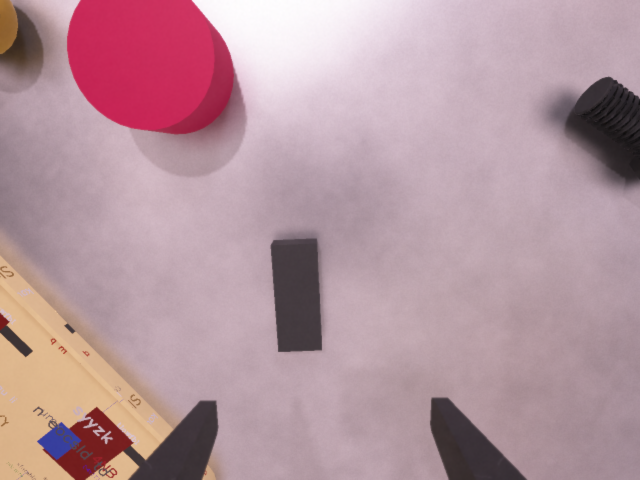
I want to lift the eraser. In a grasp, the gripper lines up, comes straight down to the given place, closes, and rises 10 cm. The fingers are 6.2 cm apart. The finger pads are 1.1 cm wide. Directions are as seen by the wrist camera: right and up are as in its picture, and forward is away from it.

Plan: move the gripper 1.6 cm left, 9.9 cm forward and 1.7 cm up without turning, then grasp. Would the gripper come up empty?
No.
